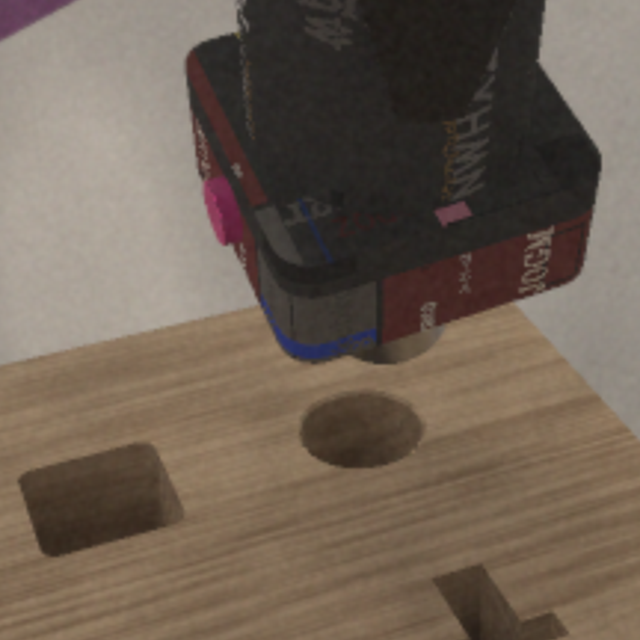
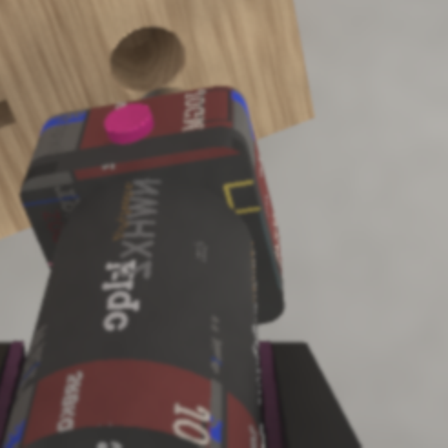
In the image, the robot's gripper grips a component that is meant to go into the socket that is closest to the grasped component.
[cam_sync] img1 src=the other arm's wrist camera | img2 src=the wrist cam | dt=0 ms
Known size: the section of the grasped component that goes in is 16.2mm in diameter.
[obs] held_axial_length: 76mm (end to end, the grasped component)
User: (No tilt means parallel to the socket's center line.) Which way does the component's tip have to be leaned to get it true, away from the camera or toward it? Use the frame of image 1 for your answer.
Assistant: Toward

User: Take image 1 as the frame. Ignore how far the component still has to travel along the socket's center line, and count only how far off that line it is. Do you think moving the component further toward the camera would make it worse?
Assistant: No

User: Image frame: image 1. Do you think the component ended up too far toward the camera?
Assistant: No

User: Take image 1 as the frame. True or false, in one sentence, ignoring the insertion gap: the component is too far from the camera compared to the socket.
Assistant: True, it is too far from the camera.

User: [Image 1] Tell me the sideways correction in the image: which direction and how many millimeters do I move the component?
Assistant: Left, 3.6 mm

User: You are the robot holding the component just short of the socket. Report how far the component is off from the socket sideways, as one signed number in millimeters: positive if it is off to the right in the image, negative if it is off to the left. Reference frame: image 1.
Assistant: +3.6 mm

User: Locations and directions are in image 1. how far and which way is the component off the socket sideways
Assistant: 3.6 mm right
